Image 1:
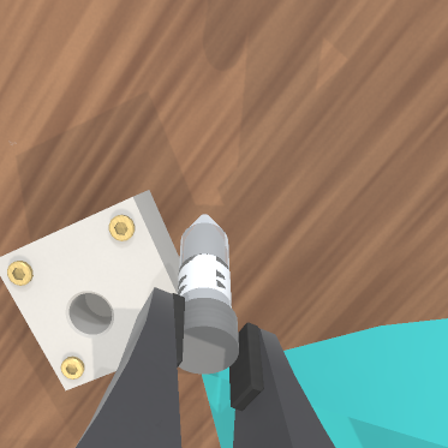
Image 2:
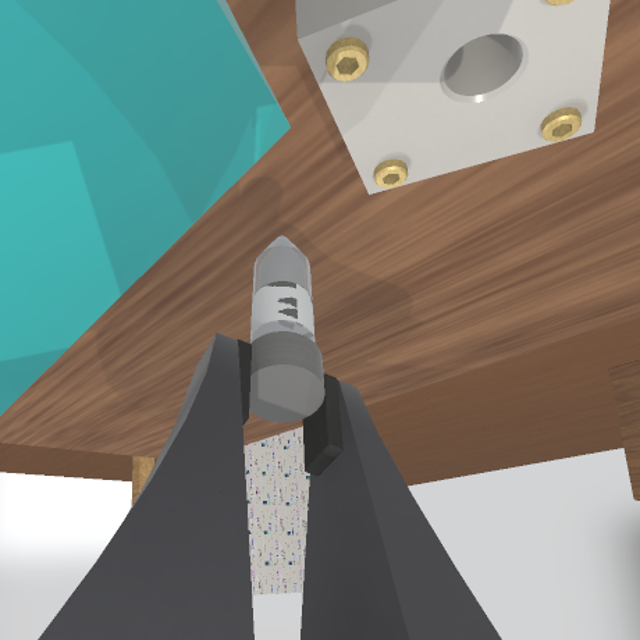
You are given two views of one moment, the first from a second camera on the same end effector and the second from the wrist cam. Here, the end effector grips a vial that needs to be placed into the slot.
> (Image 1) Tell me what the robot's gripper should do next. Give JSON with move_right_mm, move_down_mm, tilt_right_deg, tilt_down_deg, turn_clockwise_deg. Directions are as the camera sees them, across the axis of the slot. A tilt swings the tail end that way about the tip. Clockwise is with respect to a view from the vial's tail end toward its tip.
{"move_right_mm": -30.6, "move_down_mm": 25.8, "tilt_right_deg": -2, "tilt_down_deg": -27, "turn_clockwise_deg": 0}
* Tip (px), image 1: (204, 219)
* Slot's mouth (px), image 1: (89, 314)
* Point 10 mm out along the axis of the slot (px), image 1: (79, 326)
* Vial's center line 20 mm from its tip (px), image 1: (204, 277)
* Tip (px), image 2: (281, 241)
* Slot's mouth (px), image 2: (483, 70)
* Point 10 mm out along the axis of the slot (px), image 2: (492, 126)
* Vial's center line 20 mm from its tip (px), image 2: (282, 309)
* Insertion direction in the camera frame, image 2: [-0.04, -0.97, 0.26]
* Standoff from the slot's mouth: 12 mm
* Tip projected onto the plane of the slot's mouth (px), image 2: (279, 185)
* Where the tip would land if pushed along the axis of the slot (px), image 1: (206, 213)
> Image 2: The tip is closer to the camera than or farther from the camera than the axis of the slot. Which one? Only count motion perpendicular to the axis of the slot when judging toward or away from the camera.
Farther
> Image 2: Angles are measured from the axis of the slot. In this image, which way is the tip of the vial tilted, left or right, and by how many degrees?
Left, 3 degrees
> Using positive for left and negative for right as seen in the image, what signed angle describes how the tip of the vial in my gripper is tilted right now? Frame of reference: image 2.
3°
